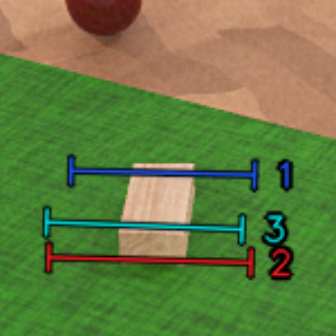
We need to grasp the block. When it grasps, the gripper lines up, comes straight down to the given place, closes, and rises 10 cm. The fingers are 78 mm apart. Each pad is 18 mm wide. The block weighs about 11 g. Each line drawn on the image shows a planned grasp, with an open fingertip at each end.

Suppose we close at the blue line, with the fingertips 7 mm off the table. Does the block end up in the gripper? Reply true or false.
true
